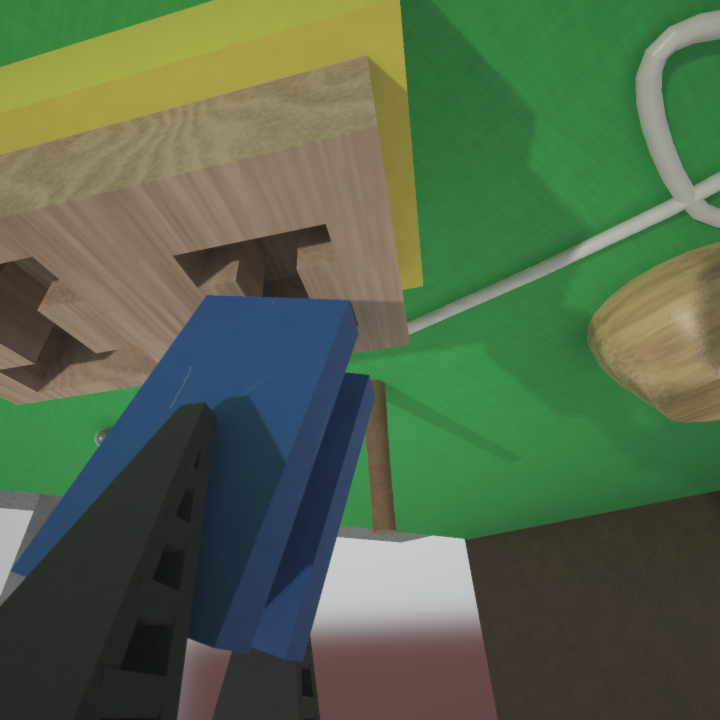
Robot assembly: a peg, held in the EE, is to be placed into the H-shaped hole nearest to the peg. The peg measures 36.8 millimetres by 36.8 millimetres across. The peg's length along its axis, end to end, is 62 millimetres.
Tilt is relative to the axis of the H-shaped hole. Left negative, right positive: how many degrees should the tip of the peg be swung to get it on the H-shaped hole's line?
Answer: -18°
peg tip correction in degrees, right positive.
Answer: -18
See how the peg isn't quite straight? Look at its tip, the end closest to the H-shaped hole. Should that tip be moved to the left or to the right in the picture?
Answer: Left
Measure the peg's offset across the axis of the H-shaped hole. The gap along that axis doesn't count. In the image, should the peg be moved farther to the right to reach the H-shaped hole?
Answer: No
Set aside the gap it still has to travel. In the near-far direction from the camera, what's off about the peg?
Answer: It's too far from the camera.
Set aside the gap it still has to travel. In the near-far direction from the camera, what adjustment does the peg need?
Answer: Move it nearer the camera.
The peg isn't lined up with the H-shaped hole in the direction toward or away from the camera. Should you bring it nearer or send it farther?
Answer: Nearer
